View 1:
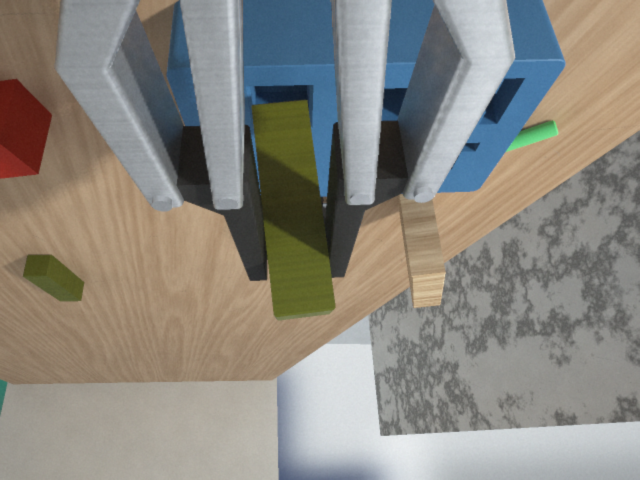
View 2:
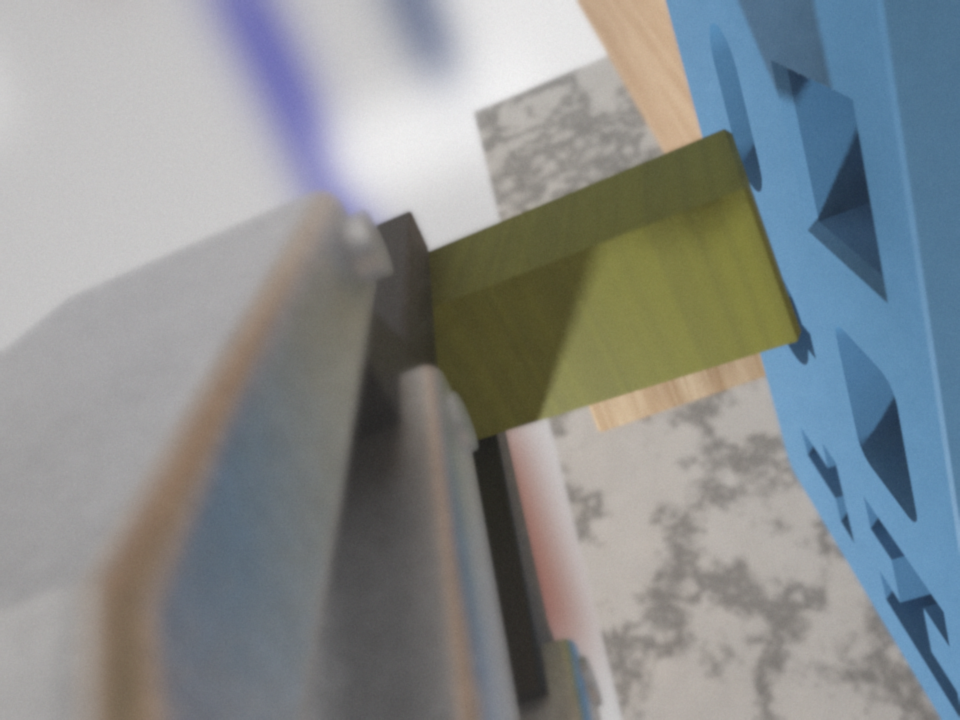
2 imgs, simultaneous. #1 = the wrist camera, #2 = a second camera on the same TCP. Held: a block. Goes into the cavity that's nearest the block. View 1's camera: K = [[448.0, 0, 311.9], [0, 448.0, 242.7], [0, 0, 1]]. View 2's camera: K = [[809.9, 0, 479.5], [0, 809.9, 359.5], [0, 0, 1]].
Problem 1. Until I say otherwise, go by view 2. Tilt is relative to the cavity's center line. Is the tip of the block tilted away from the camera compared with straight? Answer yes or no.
no

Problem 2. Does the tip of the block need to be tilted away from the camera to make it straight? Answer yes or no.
yes

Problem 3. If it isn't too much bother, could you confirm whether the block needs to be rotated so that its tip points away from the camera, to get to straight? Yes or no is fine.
Yes

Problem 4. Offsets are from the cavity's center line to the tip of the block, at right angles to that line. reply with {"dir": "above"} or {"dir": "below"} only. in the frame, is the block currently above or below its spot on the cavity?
{"dir": "below"}

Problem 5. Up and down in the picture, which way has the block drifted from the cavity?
Down

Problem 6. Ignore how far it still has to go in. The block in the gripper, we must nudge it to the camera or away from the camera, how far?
Away from the camera, 7.6 mm.

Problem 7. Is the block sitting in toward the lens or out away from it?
in
